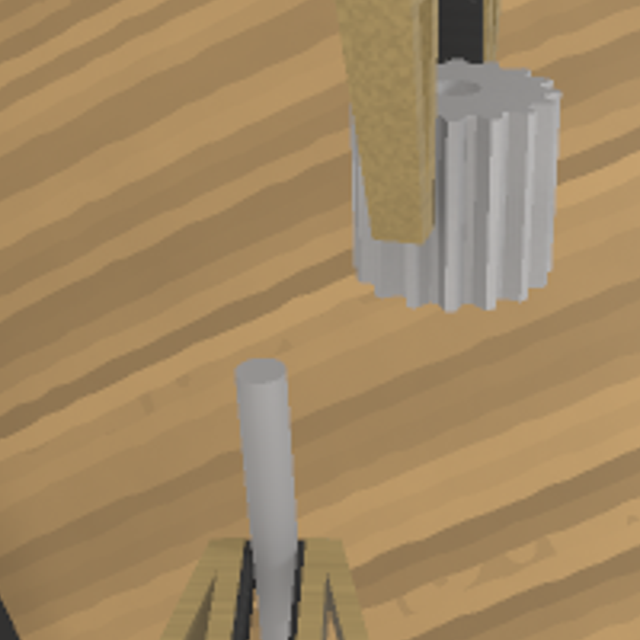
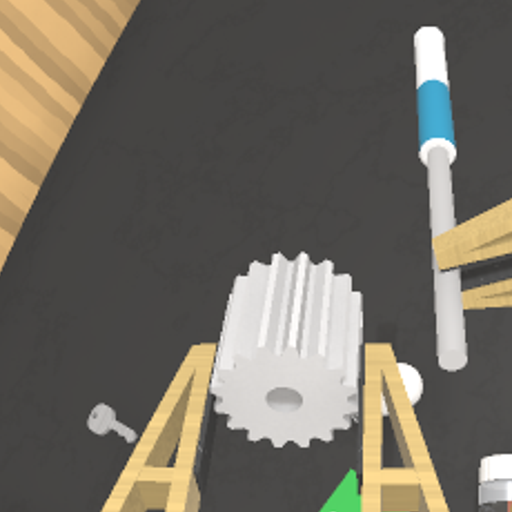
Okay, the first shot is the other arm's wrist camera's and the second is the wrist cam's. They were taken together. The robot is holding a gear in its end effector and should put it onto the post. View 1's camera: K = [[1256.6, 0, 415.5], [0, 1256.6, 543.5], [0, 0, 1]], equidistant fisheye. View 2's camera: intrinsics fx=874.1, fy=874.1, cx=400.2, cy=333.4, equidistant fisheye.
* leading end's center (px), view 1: x=452, y=267
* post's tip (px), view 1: x=260, y=370
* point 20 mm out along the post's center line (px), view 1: x=246, y=181
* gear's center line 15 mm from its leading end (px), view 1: x=454, y=142
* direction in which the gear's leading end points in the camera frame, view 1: [0.00, 0.79, 0.62]
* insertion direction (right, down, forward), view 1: [0.00, 0.79, 0.62]
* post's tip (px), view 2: x=452, y=360
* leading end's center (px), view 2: x=296, y=305
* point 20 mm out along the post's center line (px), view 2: x=458, y=448
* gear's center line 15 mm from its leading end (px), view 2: x=288, y=370
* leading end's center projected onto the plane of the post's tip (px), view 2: x=296, y=303
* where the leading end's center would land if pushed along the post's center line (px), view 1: x=452, y=271
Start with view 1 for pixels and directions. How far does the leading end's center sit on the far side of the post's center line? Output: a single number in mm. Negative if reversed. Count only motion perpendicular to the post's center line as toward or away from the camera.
21.2
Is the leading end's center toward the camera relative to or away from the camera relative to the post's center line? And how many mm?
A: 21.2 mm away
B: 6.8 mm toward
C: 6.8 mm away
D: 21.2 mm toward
A
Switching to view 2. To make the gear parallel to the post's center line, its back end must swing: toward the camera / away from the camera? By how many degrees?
0.0°
